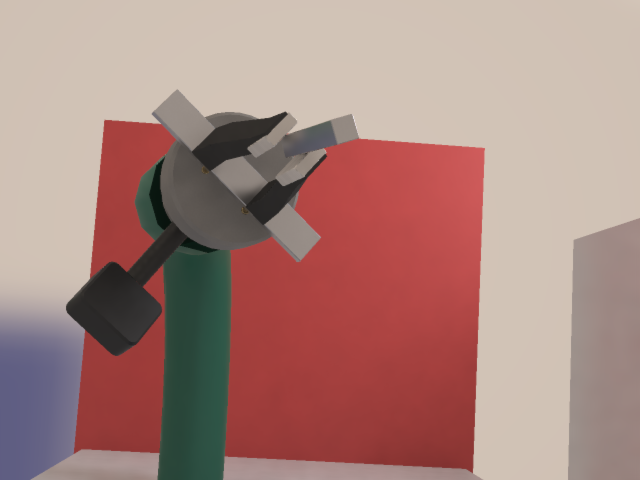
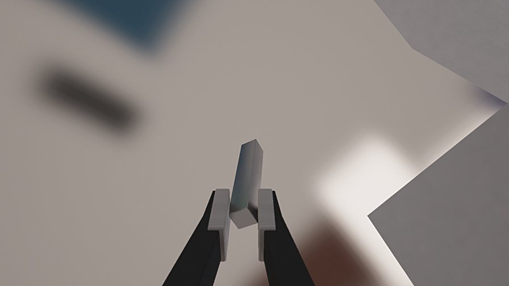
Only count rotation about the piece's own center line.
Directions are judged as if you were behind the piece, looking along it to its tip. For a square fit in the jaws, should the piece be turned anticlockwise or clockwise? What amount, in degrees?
28 deg clockwise
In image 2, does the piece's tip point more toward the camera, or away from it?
away
